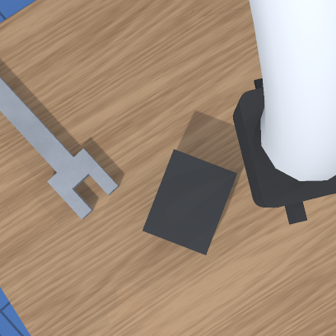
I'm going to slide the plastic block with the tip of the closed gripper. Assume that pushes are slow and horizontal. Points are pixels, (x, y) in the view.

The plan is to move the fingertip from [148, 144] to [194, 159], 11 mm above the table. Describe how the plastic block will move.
It slides, and turns clockwise by about 30° (seen from above).
